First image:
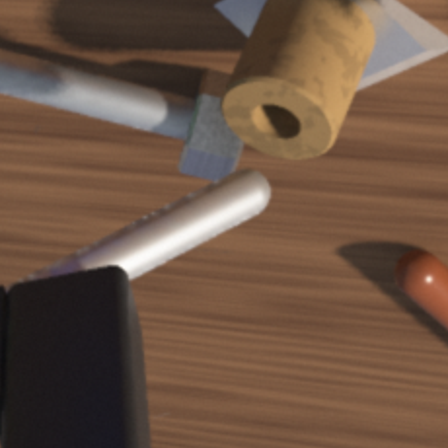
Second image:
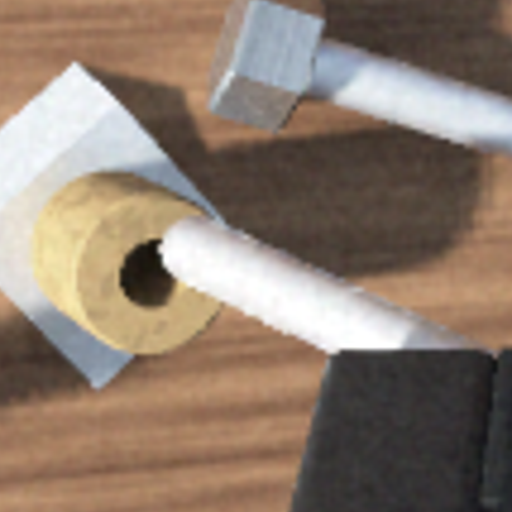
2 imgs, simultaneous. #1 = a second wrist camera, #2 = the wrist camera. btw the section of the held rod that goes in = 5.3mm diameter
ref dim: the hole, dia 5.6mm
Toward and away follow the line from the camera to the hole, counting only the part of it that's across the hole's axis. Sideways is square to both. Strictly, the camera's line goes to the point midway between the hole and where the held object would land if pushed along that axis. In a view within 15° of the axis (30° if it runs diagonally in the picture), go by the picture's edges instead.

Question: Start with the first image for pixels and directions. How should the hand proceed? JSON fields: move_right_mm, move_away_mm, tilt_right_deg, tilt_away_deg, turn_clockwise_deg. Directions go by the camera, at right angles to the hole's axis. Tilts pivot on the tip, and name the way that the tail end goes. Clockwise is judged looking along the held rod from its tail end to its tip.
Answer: {"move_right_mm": -1.4, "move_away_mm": -3.5, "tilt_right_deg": 33, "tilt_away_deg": 5, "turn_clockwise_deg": 0}
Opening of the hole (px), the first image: [276, 121]
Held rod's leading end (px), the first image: [263, 183]
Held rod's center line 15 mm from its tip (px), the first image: [154, 239]
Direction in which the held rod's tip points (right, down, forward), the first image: [0.83, -0.43, 0.36]
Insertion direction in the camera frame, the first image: [0.40, -0.81, 0.42]
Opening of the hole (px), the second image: [154, 274]
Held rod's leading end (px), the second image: [171, 238]
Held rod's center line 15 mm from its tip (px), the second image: [316, 306]
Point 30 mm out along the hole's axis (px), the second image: [275, 347]
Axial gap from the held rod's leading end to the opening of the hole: 0.0056 m
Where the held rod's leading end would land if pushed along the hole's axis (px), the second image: [151, 227]
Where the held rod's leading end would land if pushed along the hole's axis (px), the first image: [280, 144]
